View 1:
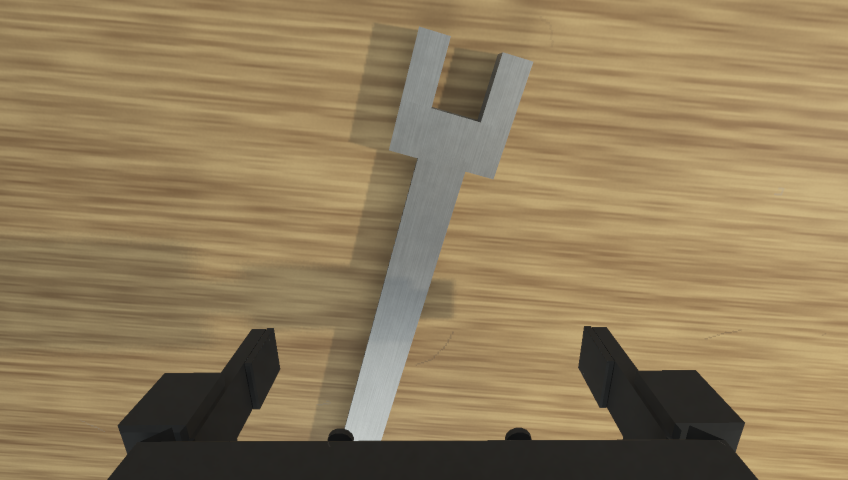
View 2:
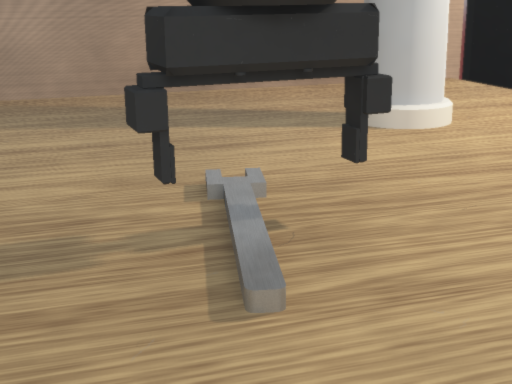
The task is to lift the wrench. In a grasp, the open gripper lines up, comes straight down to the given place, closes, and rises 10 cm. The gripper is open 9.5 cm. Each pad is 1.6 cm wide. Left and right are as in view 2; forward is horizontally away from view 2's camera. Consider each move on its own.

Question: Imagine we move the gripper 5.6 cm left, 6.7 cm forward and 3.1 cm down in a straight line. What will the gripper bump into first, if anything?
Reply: The wrench

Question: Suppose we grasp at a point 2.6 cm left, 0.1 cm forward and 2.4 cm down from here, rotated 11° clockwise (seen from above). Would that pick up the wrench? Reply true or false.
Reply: true

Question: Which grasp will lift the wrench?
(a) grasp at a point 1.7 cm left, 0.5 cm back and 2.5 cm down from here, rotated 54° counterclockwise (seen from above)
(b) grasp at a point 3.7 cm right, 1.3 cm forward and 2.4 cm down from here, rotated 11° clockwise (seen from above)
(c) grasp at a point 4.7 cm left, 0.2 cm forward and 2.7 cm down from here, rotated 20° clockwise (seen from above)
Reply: (c)

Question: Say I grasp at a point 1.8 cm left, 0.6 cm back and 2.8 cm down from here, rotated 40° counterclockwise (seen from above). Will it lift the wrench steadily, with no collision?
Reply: Yes.

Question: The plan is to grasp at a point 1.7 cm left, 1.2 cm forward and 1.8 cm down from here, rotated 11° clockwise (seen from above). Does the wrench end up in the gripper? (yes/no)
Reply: no

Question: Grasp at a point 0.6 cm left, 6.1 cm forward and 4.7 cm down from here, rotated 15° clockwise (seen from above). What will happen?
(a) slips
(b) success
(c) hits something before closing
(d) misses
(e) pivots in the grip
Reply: c

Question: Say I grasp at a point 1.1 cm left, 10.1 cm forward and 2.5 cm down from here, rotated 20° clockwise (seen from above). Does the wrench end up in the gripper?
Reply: No.

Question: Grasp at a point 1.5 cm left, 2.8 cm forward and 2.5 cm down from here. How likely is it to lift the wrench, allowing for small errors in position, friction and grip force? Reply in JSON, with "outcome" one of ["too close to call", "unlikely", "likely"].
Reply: {"outcome": "likely"}

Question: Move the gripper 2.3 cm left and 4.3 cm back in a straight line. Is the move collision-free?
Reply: Yes

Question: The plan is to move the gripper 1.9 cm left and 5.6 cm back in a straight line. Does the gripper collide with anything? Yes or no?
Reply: No
